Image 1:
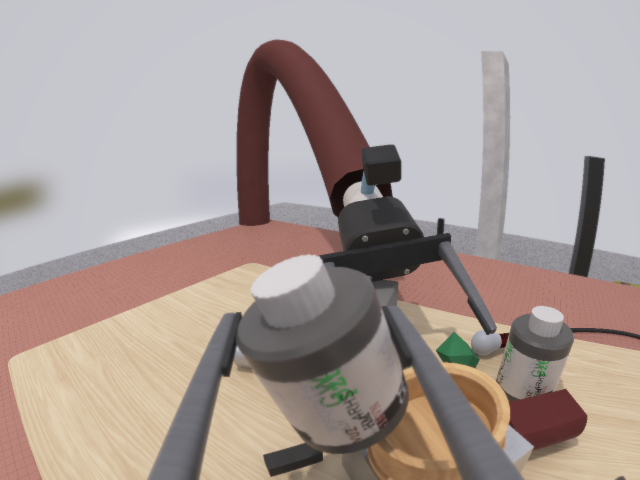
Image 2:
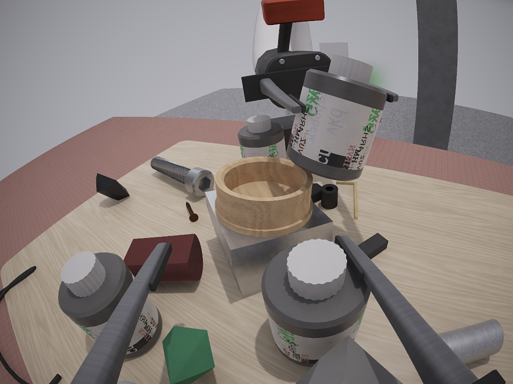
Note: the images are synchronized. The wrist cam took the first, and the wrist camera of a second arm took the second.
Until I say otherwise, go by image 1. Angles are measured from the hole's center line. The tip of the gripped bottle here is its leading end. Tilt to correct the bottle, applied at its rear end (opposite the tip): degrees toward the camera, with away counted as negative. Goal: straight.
-3.5°
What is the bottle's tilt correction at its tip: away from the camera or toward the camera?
The tip needs 3.5° toward the camera.
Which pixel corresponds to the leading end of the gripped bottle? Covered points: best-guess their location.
(351, 406)
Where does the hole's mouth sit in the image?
(439, 409)
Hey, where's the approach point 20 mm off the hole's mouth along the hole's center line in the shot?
(442, 378)
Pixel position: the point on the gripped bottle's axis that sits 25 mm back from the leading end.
(331, 368)
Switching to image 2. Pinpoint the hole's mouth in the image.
(264, 174)
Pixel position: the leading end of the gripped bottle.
(323, 164)
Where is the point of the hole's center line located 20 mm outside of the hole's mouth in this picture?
(264, 146)
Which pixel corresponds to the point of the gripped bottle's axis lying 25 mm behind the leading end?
(334, 128)
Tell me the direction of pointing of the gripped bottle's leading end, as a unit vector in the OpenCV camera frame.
[-0.20, 0.87, 0.44]
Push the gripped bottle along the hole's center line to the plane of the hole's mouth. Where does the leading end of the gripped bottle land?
(321, 176)
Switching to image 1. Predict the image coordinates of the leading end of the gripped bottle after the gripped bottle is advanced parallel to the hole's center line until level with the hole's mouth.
(353, 418)
